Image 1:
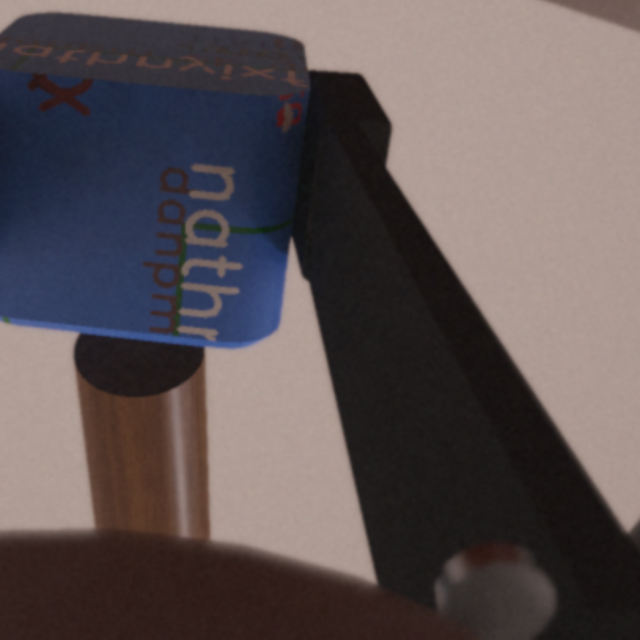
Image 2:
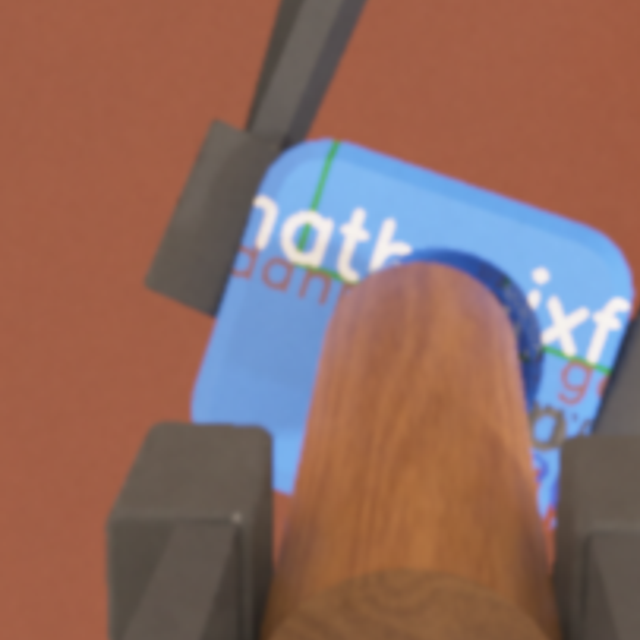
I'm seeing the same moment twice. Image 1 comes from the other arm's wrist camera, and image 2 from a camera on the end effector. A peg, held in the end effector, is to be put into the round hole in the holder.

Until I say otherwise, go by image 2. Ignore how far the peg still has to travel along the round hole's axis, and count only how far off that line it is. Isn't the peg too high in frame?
No
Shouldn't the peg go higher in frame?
Yes
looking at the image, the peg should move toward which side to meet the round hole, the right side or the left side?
the right side
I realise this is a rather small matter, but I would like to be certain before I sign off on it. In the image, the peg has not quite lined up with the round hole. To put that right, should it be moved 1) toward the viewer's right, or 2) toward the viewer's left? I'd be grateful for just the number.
1
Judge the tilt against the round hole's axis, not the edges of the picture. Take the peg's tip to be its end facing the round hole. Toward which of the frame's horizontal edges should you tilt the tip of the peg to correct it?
Toward the bottom edge
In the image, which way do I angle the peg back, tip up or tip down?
Tip down
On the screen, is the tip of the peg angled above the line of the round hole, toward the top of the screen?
Yes
